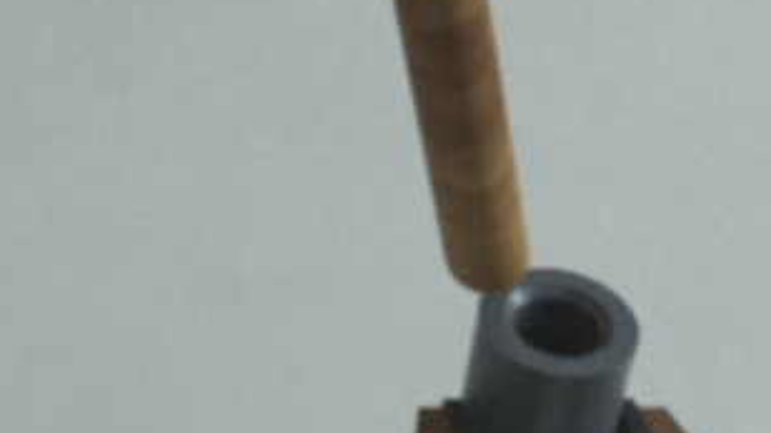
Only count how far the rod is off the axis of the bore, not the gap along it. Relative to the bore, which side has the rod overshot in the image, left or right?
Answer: Left
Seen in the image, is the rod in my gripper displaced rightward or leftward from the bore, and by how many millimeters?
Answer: Leftward, 6 mm
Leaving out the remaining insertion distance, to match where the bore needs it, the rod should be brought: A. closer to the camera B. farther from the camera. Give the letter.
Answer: A
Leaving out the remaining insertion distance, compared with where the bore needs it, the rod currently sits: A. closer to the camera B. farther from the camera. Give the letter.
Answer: B
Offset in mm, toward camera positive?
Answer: -2 mm
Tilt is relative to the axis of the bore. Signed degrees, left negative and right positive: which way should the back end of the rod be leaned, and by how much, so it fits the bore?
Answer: +15°
